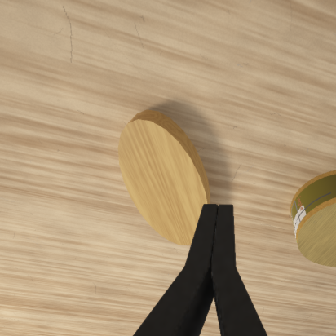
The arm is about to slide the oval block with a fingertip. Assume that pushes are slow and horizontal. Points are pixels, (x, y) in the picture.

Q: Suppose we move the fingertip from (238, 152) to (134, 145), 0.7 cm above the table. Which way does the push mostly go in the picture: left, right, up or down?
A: left

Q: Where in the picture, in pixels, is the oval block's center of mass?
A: (170, 188)

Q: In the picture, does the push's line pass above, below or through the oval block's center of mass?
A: Above it

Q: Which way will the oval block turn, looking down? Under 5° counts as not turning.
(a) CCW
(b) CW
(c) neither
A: a
